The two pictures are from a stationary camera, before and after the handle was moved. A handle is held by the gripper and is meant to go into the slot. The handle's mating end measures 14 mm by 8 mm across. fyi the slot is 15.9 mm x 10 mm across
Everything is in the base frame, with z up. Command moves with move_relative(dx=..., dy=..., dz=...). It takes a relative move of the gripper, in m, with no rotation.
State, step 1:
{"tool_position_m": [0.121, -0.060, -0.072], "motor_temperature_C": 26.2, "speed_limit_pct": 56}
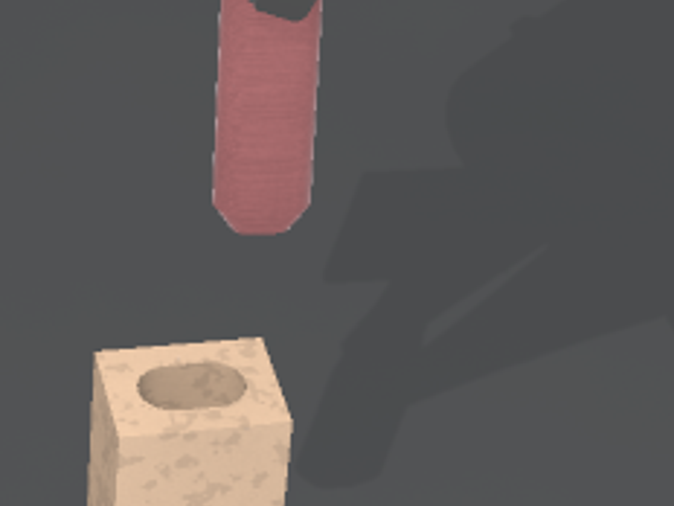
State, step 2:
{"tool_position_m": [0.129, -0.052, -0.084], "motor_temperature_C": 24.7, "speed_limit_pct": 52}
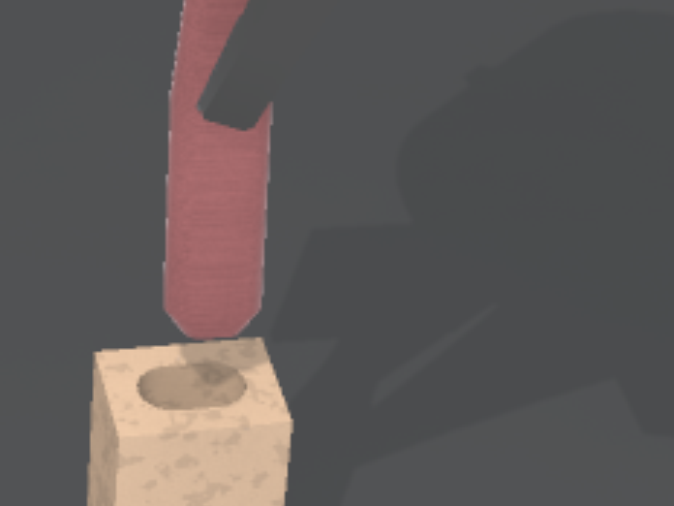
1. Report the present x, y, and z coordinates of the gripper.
[0.129, -0.052, -0.084]

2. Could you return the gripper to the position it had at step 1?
move_relative(dx=-0.008, dy=-0.008, dz=0.012)
